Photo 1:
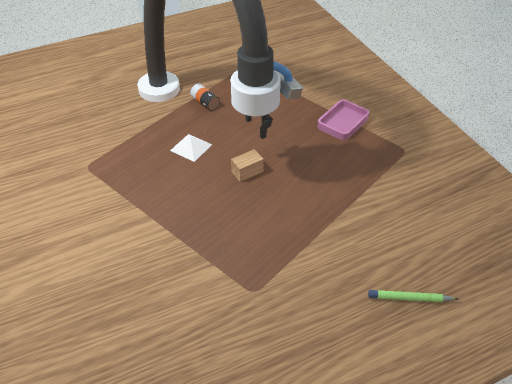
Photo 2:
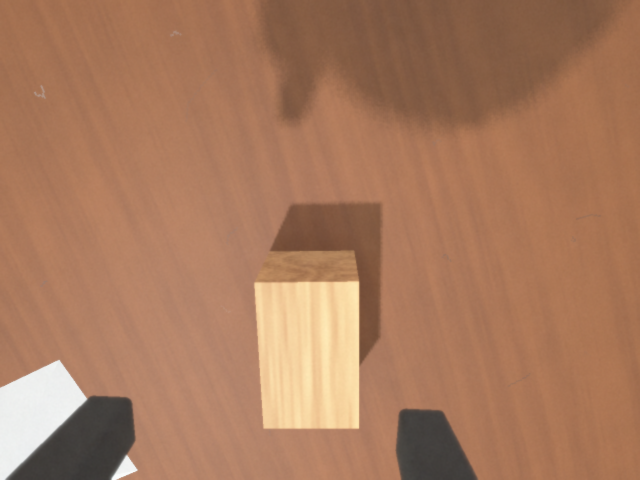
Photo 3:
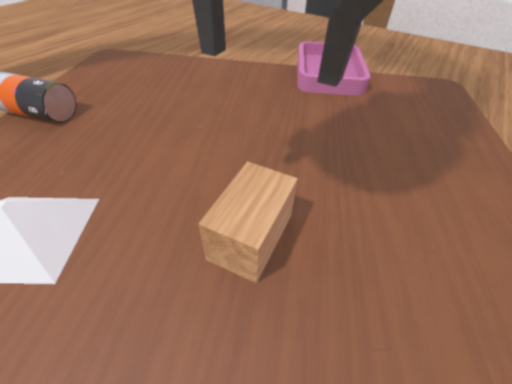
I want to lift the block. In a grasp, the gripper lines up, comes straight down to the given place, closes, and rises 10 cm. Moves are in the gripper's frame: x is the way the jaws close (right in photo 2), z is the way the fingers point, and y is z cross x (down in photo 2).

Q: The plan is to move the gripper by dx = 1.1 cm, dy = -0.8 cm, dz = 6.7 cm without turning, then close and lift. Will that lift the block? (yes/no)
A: no

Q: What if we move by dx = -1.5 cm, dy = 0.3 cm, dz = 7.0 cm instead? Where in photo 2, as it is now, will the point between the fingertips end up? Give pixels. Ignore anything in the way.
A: (250, 292)

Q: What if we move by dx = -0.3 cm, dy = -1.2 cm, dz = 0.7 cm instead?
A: (252, 346)

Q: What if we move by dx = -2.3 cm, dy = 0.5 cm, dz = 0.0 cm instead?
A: (134, 447)

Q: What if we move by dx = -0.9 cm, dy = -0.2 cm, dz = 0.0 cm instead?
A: (215, 416)

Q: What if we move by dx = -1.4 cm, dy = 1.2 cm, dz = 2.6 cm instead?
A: (221, 393)

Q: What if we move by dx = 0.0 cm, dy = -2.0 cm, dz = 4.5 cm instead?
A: (289, 247)
